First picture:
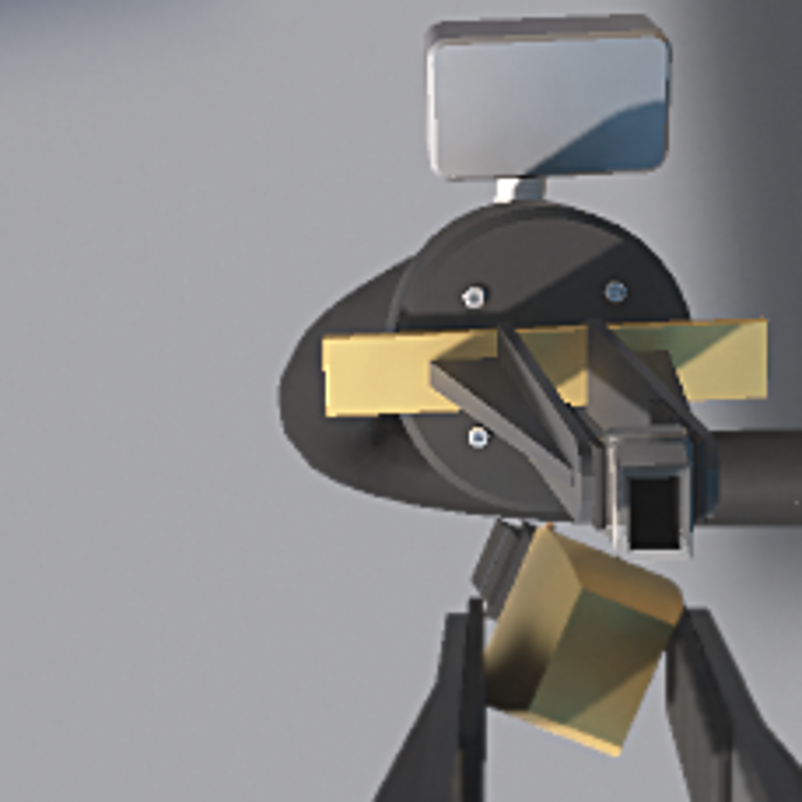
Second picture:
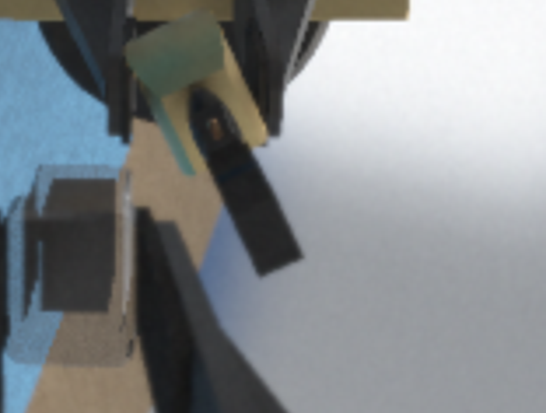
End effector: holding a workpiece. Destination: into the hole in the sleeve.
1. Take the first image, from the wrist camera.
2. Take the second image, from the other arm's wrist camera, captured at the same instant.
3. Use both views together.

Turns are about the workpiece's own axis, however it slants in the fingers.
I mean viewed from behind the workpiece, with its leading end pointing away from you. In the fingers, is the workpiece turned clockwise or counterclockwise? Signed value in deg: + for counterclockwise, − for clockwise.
-24.6
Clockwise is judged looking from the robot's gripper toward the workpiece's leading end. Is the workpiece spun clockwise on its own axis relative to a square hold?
yes
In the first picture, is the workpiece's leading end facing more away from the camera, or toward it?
away
